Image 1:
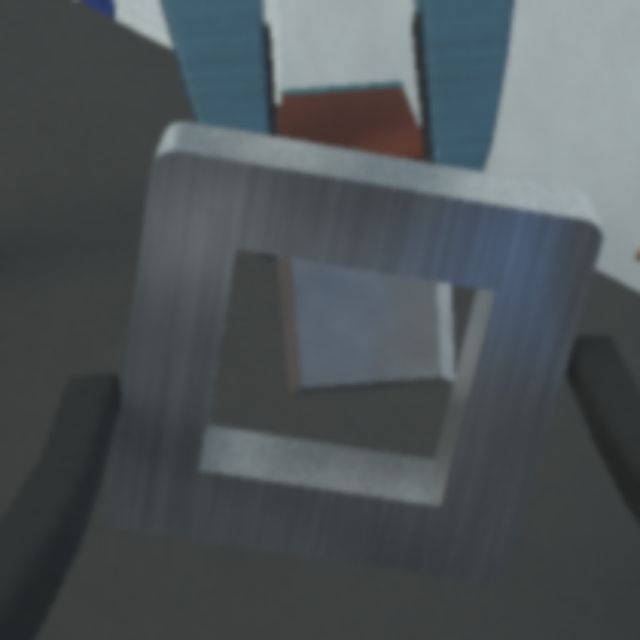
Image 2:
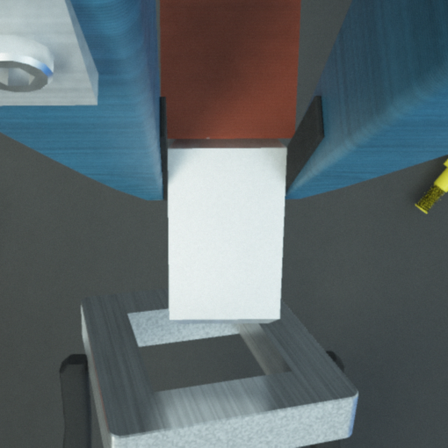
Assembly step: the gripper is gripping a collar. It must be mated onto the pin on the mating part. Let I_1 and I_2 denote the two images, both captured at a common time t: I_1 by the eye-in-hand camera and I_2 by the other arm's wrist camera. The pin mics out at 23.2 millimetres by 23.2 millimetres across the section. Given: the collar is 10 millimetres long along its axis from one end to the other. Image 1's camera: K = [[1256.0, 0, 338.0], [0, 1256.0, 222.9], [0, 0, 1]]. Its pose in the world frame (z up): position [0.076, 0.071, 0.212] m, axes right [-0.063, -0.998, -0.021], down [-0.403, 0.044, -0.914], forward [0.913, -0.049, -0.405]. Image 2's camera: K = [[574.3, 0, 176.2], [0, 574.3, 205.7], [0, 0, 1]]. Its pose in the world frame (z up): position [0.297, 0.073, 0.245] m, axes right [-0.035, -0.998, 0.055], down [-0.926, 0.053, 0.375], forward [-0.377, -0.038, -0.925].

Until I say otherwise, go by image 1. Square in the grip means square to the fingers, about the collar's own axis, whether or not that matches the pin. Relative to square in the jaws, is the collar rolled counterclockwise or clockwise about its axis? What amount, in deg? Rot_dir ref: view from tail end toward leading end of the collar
14° clockwise
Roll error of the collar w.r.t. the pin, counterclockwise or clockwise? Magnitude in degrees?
14° clockwise
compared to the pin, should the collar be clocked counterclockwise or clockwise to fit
counterclockwise
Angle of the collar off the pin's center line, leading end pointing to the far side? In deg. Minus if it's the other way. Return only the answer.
-7
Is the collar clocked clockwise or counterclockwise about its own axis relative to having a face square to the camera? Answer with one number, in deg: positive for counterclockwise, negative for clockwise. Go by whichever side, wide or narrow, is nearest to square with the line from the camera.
-11
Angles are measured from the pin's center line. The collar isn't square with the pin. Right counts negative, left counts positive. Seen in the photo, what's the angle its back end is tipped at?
2°
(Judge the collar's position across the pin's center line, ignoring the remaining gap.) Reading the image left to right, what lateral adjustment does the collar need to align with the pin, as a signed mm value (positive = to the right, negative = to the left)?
+3.7 mm
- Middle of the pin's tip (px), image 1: (367, 316)
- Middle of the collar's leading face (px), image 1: (342, 342)
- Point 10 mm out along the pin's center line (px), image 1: (371, 344)
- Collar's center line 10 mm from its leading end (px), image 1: (342, 382)
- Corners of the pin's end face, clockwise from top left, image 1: (291, 254), (434, 243), (441, 376), (302, 387)
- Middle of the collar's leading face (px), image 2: (203, 340)
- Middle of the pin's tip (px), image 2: (219, 305)
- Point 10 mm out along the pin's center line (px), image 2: (219, 344)
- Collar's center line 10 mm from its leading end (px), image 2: (202, 375)
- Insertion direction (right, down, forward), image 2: [-0.01, -0.97, -0.25]
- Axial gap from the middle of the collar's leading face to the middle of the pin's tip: 8.9 mm
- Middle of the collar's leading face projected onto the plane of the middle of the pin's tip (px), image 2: (204, 305)
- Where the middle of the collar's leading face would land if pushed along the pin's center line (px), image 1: (340, 318)
